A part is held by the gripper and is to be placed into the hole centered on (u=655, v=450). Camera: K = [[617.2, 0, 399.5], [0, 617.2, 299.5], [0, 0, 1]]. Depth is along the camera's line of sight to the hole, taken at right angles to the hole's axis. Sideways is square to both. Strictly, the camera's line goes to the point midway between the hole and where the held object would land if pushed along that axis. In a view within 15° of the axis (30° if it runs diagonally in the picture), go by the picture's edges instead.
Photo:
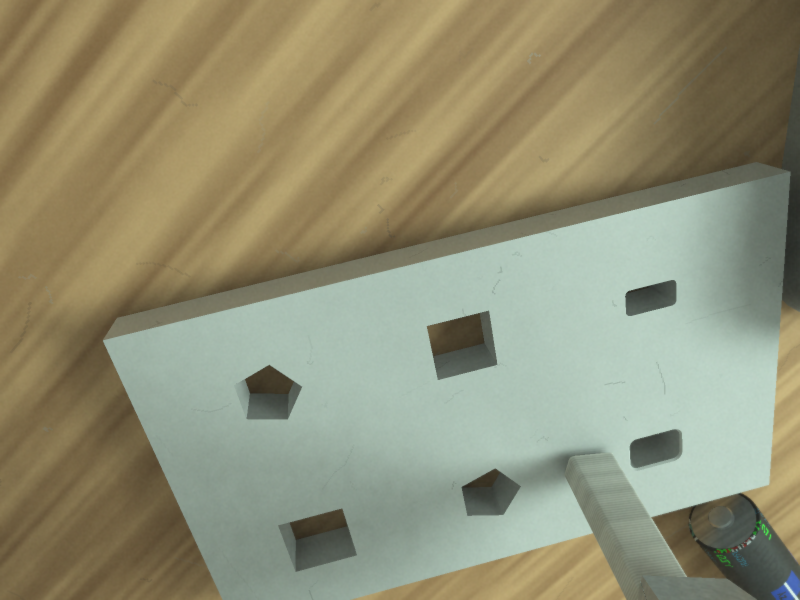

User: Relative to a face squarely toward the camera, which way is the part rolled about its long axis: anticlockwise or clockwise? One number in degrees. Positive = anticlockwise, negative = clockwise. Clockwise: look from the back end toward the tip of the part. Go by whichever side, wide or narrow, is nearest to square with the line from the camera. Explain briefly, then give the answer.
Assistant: Across its tip, its midline runs from (566, 466) to (609, 462)
Square to the camera, that would run from (567, 474) to (609, 454)
So it's rolled about 32° clockwise
Answer: -32
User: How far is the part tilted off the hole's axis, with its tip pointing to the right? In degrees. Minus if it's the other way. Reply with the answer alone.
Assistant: 5
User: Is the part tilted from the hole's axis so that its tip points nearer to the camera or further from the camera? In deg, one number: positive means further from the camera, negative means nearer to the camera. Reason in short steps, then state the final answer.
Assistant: If it were straight, the part would be seen about 45° from end-on
It's seen about 55° from end-on
Its back end leans 55 - 45 = 10° further from the camera, so its tip points nearer to the camera
Answer: -10
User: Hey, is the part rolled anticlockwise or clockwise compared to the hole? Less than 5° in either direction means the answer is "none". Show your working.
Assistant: Across its tip, its midline runs from (566, 466) to (609, 462)
Matched to the hole, that would run from (566, 470) to (610, 458)
So it's rolled about 13° clockwise
Answer: clockwise
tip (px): (588, 464)
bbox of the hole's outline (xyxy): [630, 428, 680, 471]
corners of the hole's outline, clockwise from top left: (630, 442), (680, 428), (680, 457), (631, 471)
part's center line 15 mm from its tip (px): (627, 535)
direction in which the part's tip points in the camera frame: [-0.17, -0.55, 0.82]
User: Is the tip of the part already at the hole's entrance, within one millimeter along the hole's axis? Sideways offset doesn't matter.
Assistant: yes
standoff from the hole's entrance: 0.8 mm
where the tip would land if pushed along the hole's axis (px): (586, 462)
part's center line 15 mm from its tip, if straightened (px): (627, 523)
